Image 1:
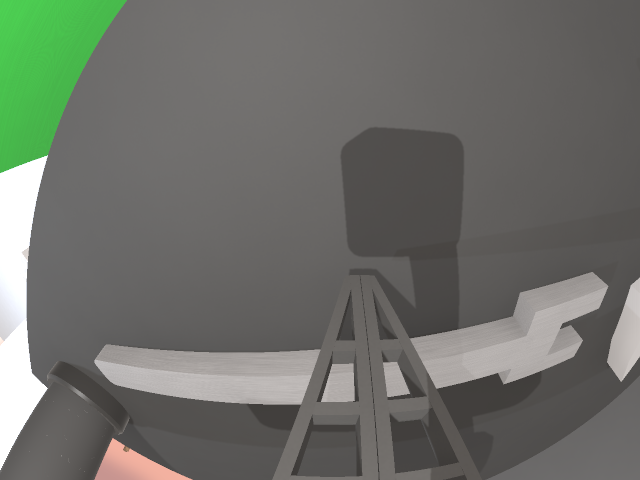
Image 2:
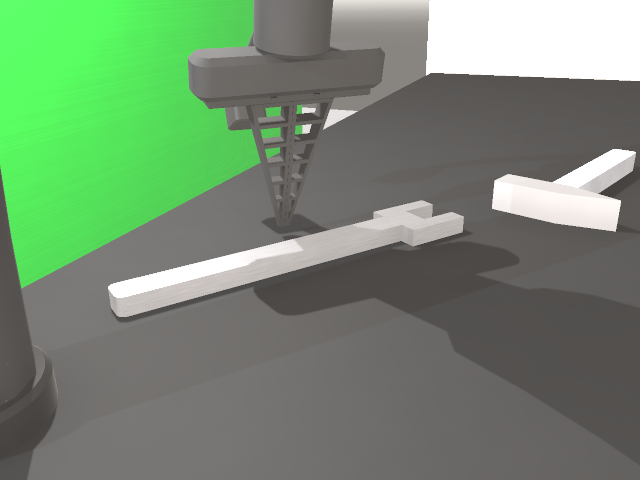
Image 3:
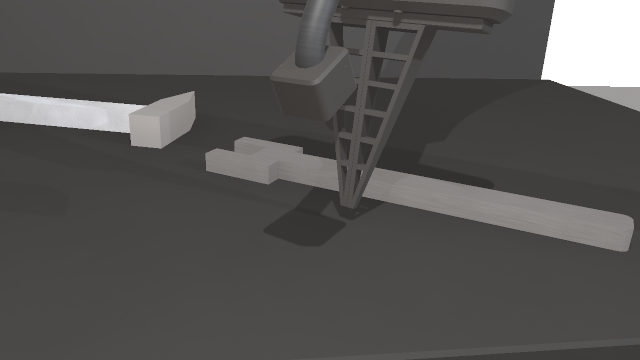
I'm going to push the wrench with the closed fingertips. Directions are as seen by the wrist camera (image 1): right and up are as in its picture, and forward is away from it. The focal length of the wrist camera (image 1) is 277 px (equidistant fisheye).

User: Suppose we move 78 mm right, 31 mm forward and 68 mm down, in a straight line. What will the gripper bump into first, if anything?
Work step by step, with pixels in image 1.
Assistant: Path of the gripper's tip: [359, 279] to [484, 387]
Height above the table: 9 mm to 9 mm
After 48 mm, a finger hits the wrench at [449, 356].
Answer: The wrench

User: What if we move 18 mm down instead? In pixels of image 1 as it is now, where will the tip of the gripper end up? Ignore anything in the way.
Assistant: [358, 332]

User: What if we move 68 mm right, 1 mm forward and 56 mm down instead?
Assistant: [505, 398]
